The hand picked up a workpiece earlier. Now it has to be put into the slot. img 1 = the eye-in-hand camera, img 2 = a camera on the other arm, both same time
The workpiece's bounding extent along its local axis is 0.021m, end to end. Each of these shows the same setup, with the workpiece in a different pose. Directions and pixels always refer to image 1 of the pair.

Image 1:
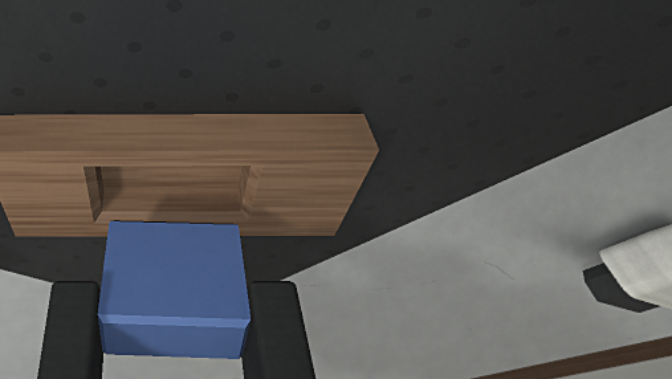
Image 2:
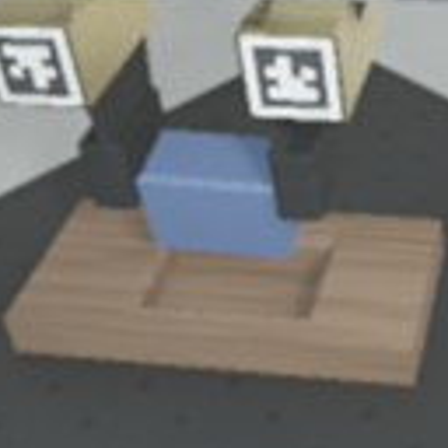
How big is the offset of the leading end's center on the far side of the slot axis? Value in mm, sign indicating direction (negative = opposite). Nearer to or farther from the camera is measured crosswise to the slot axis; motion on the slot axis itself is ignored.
3.7
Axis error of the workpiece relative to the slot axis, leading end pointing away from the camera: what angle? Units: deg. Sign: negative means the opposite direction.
7.9

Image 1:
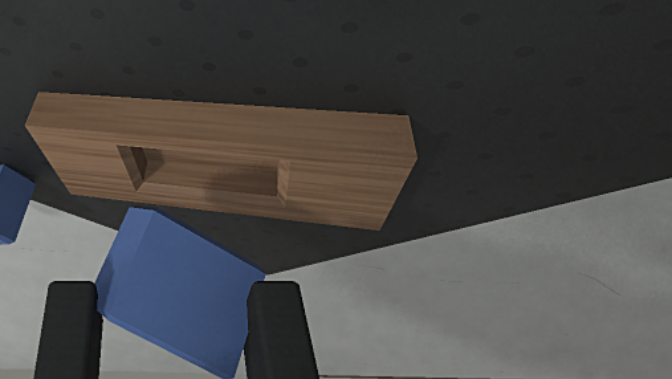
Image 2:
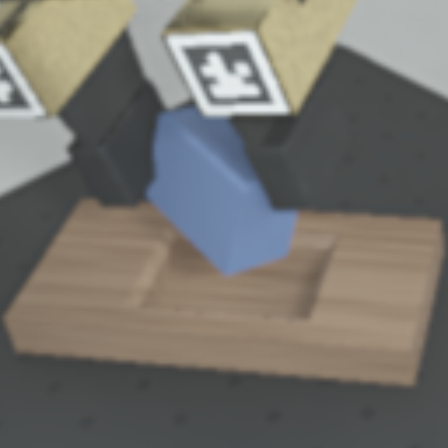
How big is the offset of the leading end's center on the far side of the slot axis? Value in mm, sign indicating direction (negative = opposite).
-4.2
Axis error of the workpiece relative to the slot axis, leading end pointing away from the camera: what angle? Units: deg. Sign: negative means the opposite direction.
-11.1

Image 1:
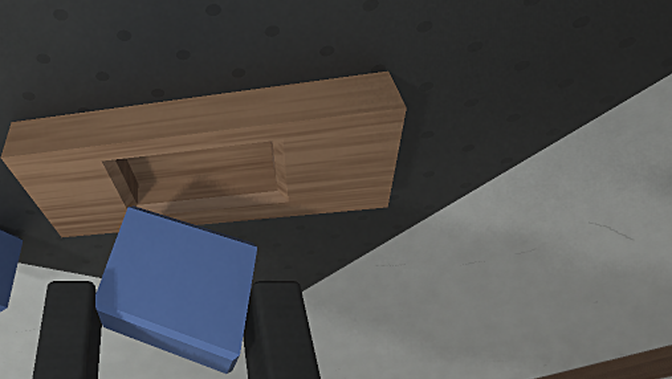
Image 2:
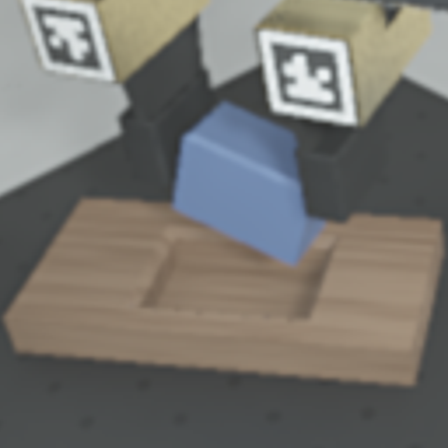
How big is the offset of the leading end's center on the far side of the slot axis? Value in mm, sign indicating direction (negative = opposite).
5.4
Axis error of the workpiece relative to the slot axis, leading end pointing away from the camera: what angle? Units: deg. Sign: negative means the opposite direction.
-2.7

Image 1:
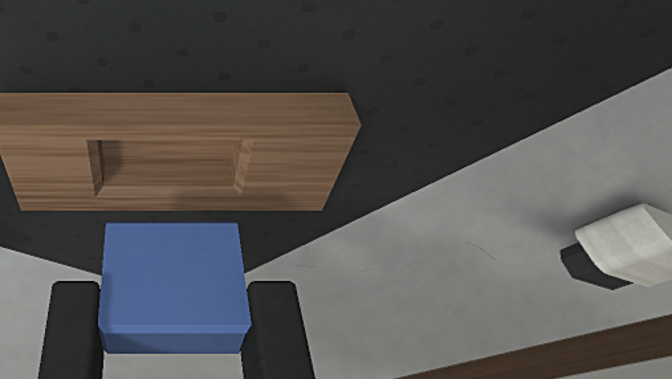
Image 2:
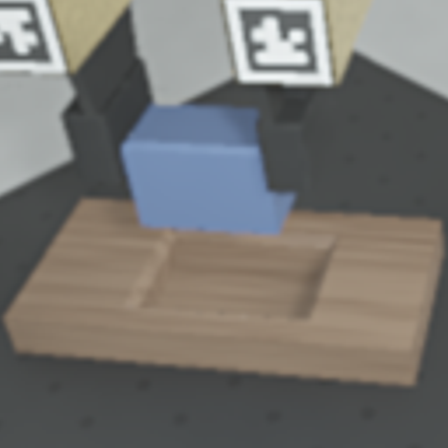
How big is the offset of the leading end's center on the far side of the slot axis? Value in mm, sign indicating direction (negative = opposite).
0.0
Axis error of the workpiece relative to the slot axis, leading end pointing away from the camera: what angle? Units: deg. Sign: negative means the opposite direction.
0.0

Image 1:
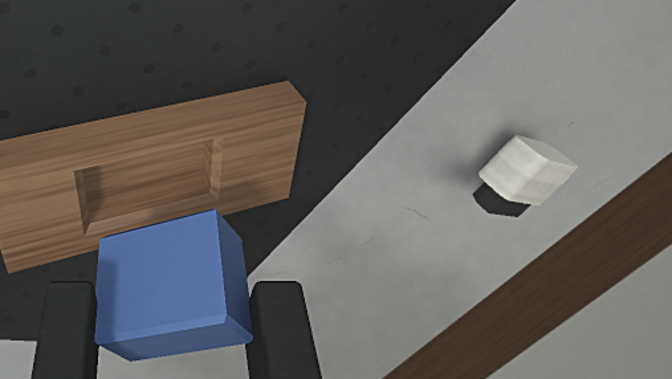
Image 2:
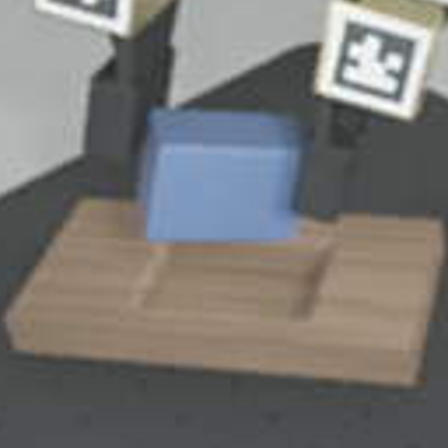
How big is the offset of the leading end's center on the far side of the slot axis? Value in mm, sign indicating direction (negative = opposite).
-6.5
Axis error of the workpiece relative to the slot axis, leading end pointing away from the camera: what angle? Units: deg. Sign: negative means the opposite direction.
-6.2
